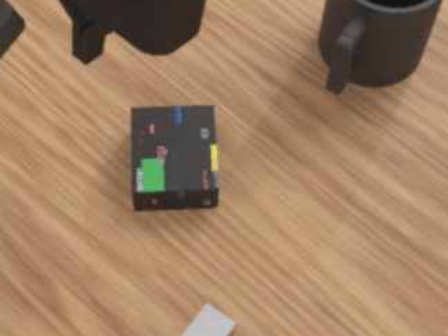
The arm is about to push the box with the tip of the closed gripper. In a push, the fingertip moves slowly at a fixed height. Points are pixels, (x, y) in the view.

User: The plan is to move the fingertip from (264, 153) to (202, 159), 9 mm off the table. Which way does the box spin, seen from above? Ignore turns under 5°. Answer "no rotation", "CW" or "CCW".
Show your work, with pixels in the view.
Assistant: In the view, it goes mostly left.
The center of mass is at (174, 157).
The push's line passes through the center of mass.
Pushing left, through the center of mass, slides it with almost no turn.
Answer: no rotation
